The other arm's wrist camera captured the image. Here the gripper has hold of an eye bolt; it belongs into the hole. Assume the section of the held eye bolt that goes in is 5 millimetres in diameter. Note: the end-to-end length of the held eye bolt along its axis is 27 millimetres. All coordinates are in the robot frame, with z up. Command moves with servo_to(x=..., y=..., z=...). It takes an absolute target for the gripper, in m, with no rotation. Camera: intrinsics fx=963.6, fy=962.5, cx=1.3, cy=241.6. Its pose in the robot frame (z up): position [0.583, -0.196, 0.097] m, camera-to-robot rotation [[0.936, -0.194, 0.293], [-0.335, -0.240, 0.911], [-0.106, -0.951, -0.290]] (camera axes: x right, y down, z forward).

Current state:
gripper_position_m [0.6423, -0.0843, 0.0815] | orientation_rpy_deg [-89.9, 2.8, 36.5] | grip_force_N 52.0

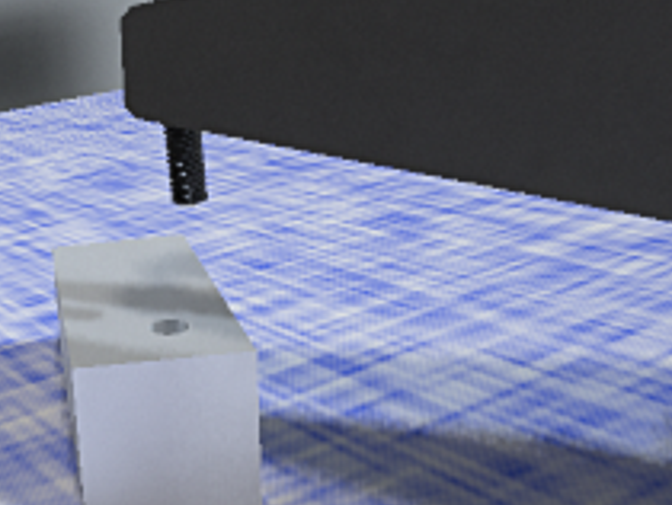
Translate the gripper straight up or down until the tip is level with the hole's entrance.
servo_to(x=0.6423, y=-0.0843, z=0.0625)
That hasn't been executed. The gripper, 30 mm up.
servo_to(x=0.6423, y=-0.0843, z=0.1115)
